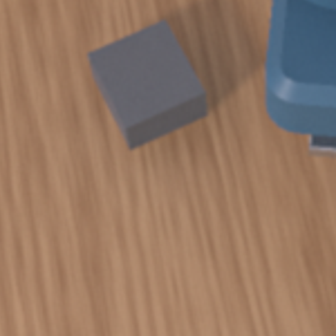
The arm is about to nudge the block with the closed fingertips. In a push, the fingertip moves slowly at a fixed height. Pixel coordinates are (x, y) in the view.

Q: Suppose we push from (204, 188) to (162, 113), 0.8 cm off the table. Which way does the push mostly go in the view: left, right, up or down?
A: up

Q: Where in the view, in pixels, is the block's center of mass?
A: (147, 84)

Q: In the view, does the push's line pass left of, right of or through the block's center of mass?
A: Through it

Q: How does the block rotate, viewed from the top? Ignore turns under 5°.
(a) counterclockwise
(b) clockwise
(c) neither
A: c
